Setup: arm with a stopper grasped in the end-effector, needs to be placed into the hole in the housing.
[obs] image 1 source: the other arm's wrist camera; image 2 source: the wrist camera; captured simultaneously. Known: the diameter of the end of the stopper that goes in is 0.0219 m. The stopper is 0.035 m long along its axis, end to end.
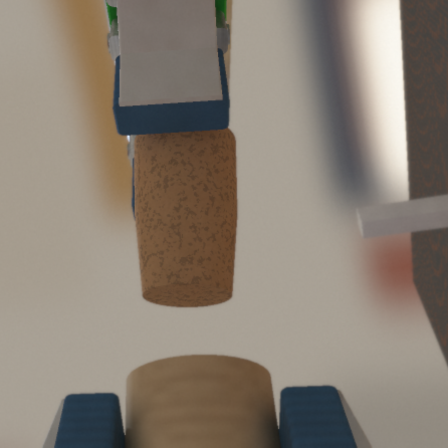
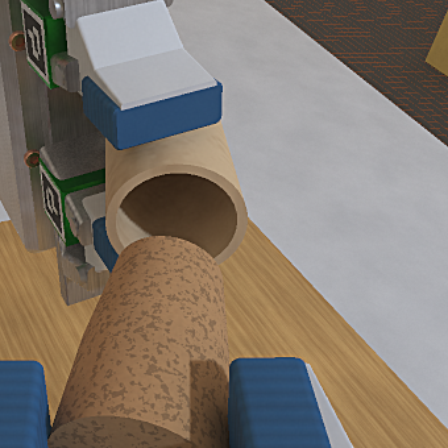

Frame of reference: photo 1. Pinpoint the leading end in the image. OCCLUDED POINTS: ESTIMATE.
(187, 296)

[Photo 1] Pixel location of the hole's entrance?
(198, 381)

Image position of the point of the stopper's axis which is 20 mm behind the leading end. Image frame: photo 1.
(185, 204)

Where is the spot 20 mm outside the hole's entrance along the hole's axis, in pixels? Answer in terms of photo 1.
(192, 283)

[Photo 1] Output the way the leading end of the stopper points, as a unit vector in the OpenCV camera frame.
[-0.01, 0.89, -0.46]

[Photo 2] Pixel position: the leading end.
(168, 277)

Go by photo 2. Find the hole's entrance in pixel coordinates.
(176, 223)

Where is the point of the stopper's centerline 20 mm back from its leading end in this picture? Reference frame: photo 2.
(150, 377)

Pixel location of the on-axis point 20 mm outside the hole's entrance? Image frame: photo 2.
(187, 300)

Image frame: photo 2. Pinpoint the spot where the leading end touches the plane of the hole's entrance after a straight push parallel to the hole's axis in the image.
(161, 218)

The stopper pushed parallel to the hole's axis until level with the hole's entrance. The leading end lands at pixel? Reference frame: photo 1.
(191, 376)

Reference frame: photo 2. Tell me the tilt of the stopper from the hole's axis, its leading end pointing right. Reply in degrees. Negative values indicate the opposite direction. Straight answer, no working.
+11.8

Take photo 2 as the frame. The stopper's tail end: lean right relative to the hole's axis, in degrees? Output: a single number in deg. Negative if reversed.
-11.8

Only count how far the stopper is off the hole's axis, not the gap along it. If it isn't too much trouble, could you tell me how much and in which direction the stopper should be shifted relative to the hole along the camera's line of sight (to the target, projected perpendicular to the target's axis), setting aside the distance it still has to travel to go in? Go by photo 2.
1.4 mm away from the camera

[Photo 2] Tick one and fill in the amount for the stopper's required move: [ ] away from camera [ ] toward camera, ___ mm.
Away from camera, 1.4 mm

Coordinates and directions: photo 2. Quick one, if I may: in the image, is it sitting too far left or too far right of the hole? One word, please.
left
